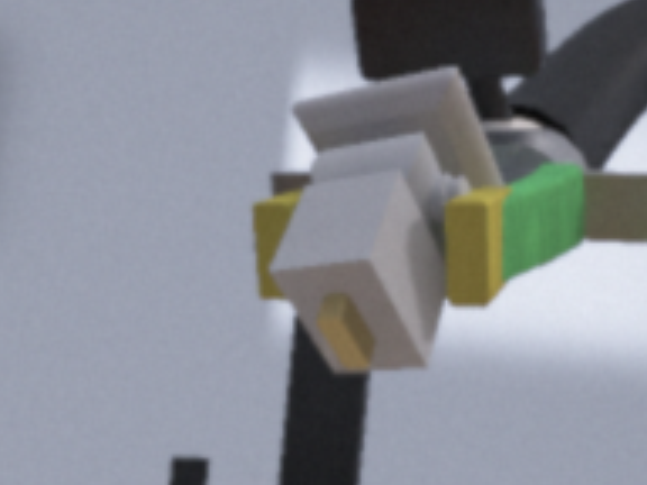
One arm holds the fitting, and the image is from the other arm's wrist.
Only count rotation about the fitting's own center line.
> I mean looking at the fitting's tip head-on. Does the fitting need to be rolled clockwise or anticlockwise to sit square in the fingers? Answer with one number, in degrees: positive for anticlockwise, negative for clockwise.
-10
